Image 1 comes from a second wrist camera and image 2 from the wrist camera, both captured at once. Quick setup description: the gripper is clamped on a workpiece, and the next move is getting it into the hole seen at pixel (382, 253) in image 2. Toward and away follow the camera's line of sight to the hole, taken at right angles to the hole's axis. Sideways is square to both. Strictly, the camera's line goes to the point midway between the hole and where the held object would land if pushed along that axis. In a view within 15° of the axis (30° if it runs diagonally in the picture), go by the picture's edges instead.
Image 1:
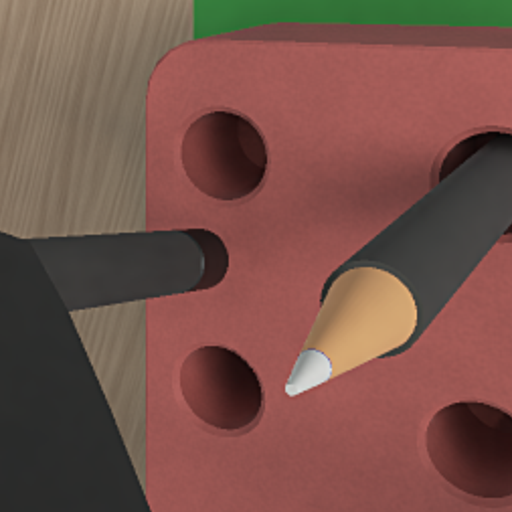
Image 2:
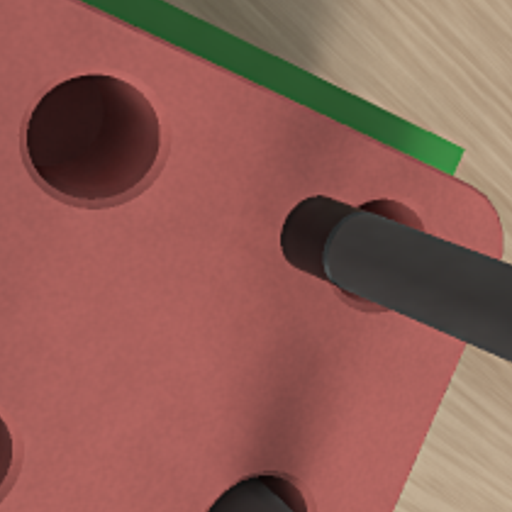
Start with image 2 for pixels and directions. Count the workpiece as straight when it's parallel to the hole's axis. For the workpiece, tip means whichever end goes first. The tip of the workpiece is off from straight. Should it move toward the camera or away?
away

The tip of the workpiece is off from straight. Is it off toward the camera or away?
toward

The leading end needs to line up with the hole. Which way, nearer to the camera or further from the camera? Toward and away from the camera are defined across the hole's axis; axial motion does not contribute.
further
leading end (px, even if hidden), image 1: [202, 258]
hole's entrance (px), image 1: [220, 157]
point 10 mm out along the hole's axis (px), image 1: [195, 168]
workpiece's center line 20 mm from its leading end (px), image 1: [144, 265]
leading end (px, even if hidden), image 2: [309, 231]
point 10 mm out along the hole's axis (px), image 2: [415, 269]
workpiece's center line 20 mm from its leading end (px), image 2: [408, 271]
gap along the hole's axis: 8.1 mm
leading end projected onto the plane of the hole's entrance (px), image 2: [285, 219]
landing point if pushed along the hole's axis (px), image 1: [222, 246]

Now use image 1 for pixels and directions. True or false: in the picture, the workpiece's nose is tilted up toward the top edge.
False

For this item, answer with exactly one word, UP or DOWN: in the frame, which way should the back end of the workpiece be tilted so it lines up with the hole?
DOWN
